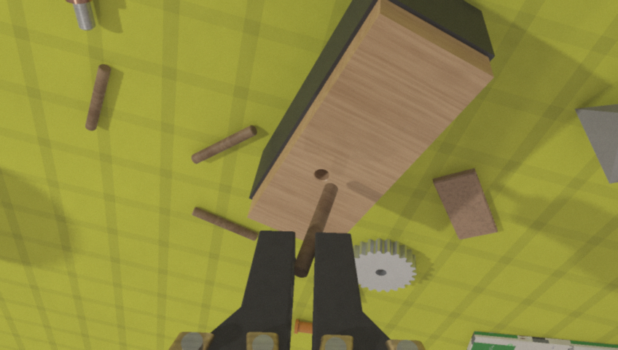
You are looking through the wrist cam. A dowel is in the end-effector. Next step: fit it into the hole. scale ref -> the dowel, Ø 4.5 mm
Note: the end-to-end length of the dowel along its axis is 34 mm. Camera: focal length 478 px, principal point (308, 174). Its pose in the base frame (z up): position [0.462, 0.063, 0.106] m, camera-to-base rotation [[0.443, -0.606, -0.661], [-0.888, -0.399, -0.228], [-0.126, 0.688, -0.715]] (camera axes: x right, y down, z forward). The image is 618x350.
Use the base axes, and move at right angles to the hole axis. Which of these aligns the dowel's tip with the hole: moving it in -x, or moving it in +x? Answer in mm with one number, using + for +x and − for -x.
-1.8
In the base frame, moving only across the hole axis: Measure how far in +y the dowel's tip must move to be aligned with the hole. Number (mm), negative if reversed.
3.2
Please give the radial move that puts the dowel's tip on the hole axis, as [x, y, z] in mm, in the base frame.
[-1.8, 3.2, 0.0]
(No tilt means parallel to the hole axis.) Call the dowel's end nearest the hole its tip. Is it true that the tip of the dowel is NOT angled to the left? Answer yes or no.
yes
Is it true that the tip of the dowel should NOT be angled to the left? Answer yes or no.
no
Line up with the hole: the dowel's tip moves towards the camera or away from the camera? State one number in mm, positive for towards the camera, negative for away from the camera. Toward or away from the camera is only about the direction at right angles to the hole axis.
-0.4
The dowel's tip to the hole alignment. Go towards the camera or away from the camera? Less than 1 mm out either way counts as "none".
none
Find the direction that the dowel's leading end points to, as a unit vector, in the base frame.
[0.07, -0.15, -0.99]
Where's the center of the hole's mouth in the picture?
(321, 175)
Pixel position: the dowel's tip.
(331, 187)
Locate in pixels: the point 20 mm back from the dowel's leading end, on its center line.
(314, 234)
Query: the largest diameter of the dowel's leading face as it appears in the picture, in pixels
14
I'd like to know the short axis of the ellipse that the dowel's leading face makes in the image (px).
10
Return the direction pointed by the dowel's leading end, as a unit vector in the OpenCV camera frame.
[0.29, -0.66, 0.69]
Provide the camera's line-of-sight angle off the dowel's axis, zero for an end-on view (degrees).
46
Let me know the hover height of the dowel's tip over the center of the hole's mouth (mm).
5.3
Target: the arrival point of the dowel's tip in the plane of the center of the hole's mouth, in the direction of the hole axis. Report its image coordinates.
(333, 175)
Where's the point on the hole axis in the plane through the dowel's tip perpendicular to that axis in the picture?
(320, 186)
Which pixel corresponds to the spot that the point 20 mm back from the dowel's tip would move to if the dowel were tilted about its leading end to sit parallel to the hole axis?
(325, 236)
